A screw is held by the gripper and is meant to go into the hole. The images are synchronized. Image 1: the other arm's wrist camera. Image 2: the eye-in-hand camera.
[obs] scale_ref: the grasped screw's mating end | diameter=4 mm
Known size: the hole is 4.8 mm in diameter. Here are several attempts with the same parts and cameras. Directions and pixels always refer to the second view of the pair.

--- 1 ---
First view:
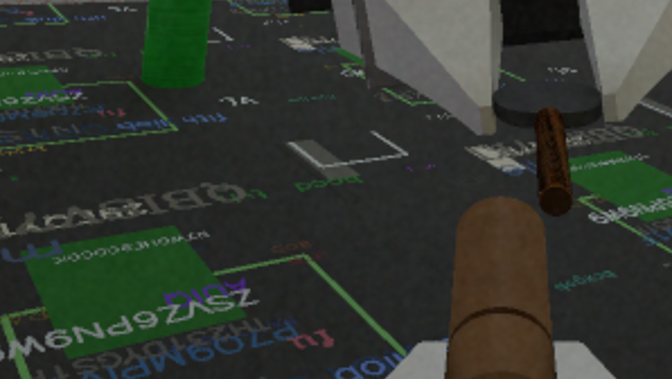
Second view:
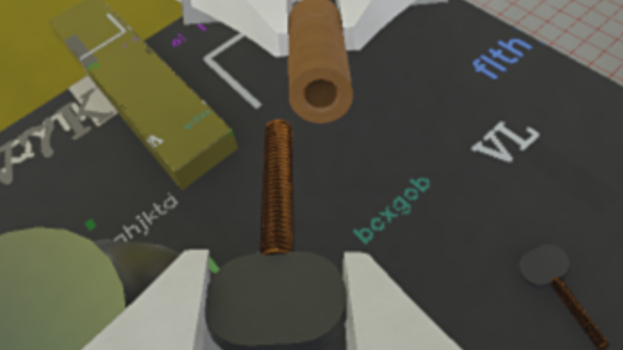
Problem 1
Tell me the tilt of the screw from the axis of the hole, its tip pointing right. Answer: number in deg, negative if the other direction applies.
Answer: 0
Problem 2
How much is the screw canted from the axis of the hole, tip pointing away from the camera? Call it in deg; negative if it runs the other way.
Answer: -7
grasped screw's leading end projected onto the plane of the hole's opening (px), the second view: (279, 102)

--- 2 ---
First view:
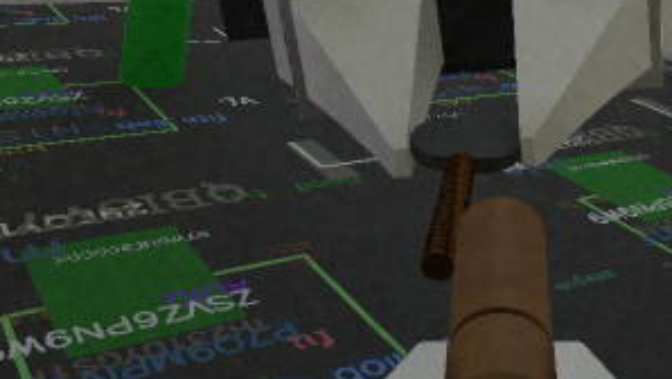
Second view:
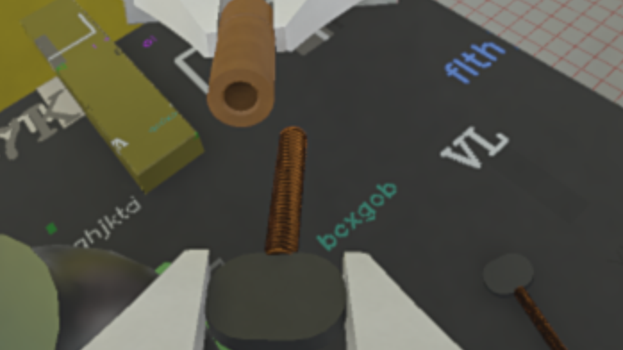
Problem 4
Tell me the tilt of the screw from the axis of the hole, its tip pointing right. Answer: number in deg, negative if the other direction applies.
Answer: 4
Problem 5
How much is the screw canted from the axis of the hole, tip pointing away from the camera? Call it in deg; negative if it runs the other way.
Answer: -4
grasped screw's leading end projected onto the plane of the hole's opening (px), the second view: (293, 129)

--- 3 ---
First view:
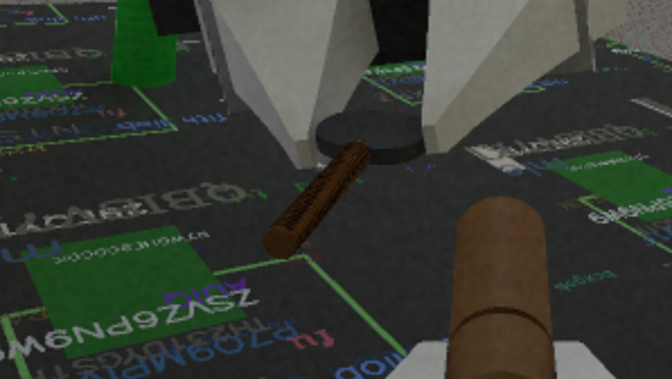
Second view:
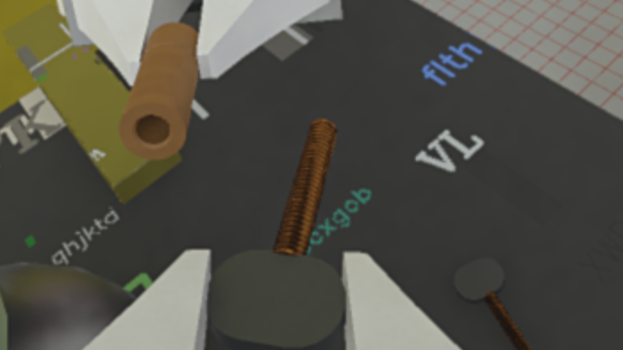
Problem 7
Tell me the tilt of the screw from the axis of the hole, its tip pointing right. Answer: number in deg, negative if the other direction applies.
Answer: 13
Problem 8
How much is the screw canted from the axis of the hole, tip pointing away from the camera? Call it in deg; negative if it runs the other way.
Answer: -9
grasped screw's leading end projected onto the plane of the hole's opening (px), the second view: (323, 126)
